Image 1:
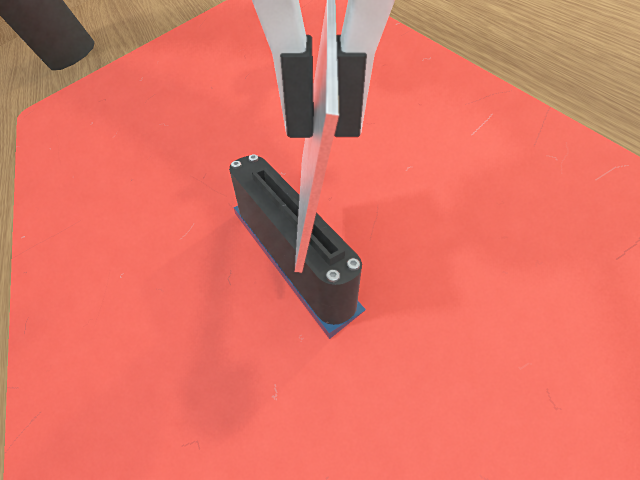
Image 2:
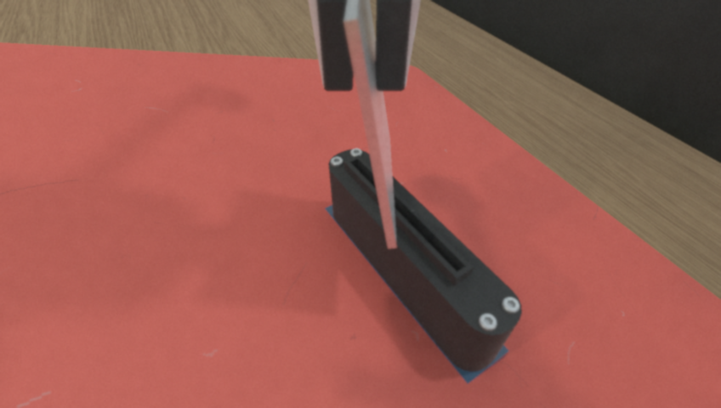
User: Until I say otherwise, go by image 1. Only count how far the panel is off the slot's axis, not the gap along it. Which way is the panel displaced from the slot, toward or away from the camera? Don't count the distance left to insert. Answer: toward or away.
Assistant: toward
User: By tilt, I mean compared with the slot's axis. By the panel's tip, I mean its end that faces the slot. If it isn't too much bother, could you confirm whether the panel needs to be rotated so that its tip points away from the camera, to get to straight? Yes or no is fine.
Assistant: No
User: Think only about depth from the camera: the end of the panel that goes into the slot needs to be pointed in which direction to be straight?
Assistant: Toward the camera
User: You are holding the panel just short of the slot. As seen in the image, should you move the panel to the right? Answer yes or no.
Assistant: No
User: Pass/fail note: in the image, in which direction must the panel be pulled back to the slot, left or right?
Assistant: Left
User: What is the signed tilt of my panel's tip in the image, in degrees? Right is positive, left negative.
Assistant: -9°
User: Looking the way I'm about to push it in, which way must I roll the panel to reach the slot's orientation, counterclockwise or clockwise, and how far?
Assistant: Counterclockwise, 34°.
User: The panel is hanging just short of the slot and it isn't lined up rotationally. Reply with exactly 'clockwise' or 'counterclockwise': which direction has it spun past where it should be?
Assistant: clockwise
